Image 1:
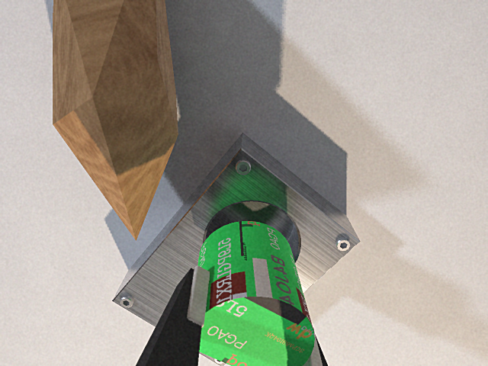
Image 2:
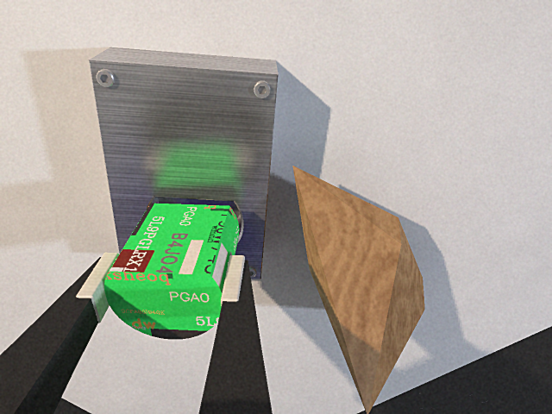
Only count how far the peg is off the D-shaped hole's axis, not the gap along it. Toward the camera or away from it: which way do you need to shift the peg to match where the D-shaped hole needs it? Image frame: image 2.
Away
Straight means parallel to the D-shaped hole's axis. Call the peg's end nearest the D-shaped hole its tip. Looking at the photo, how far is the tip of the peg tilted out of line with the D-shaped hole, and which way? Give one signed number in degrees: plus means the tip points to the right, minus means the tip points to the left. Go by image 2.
5°
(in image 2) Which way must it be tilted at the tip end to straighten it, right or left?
left
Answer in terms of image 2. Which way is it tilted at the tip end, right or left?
right
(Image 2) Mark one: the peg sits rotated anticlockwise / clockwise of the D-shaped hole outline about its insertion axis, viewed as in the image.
anticlockwise
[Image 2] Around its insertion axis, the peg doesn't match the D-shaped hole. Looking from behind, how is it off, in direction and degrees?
Counter-clockwise by 4°
